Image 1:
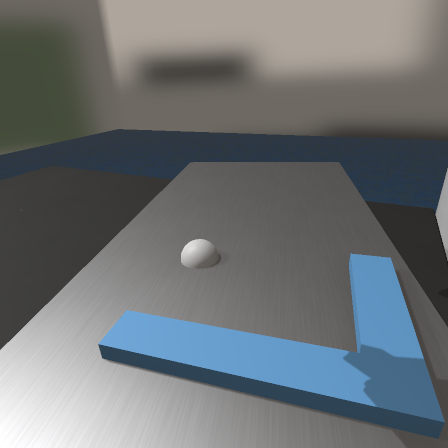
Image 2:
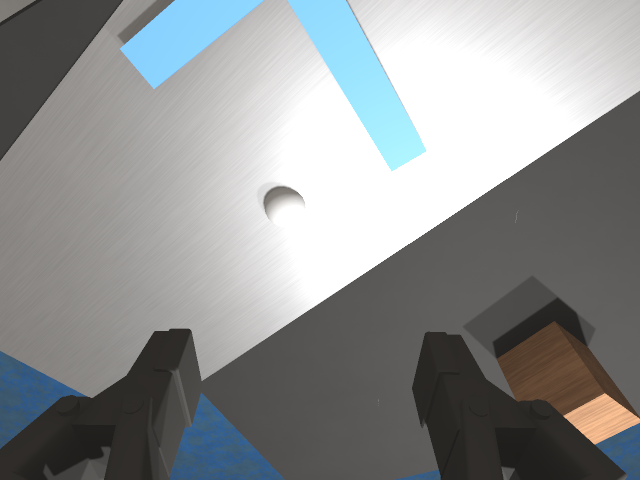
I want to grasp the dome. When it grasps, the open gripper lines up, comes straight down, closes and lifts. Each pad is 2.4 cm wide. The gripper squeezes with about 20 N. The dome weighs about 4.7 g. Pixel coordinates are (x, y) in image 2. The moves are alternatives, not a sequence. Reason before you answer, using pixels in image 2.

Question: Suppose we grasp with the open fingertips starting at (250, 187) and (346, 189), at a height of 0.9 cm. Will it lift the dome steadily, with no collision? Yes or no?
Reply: Way in: clear.
The fingers overlap it by 0.4 cm from their tips.
They meet a corner or a slope.
That's too steep for friction to hold.
Answer: No

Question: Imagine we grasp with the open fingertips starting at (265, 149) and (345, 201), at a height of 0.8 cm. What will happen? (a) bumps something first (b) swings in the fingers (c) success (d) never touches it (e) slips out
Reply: Way in: clear.
Between the pads: nothing. They close 0.7 cm to the side of it.
Answer: d
